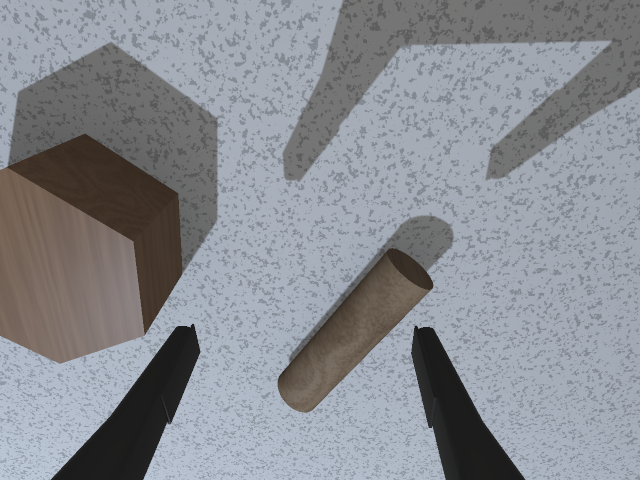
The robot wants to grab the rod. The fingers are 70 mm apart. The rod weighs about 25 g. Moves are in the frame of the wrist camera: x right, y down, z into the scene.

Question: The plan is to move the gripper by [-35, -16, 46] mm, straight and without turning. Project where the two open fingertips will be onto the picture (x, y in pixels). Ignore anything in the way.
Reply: [152, 276] and [308, 276]

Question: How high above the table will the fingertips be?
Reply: 10 mm

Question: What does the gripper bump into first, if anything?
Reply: The hexagonal block

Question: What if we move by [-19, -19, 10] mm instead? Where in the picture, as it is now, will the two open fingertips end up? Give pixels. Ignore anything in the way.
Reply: [153, 275] and [351, 276]

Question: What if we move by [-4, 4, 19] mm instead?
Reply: [202, 335] and [389, 337]

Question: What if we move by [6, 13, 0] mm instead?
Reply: [217, 378] and [432, 380]

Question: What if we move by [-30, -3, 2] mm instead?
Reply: [108, 328] and [319, 329]

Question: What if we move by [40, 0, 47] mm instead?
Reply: [318, 311] and [477, 312]

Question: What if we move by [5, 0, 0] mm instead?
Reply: [212, 338] and [427, 339]

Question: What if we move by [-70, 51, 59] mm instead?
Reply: [90, 414] and [235, 416]

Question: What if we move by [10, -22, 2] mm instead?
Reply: [230, 269] and [442, 269]
